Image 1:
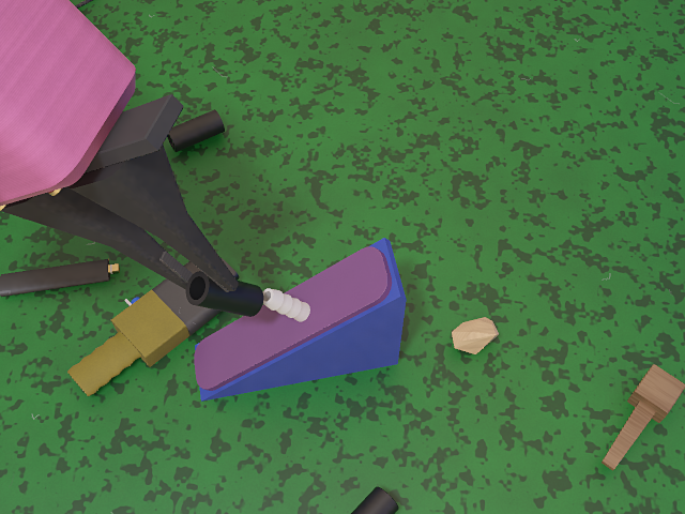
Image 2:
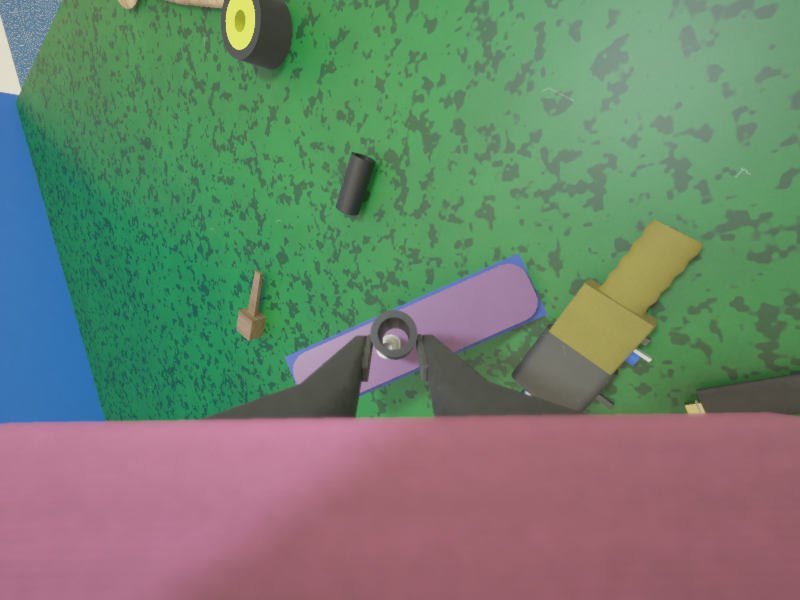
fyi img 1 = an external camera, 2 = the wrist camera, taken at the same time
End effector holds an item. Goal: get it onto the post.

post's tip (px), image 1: (266, 296)
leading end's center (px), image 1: (252, 300)
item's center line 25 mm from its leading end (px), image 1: (206, 290)
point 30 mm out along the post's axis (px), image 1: (216, 273)
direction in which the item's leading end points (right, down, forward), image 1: [0.63, 0.20, 0.75]
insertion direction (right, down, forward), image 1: [0.58, 0.32, 0.75]
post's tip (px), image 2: (386, 348)
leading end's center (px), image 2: (395, 341)
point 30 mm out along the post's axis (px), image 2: (377, 355)
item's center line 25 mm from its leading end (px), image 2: (394, 334)
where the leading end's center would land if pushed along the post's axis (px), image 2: (396, 340)
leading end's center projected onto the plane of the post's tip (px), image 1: (259, 303)

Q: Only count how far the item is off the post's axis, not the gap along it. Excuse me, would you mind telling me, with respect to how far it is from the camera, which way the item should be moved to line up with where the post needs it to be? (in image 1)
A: Nearer the camera

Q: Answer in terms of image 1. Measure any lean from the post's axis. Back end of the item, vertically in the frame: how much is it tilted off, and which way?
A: 7°, down

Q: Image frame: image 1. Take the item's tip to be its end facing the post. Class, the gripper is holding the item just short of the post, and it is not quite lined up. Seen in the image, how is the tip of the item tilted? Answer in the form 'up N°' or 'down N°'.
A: up 7°

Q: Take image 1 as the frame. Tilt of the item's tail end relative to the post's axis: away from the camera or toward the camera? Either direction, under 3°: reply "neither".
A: neither

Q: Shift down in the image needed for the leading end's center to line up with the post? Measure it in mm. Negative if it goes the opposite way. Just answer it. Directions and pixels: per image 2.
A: 3.0

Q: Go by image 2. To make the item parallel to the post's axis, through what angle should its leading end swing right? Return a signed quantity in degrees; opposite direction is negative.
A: 3
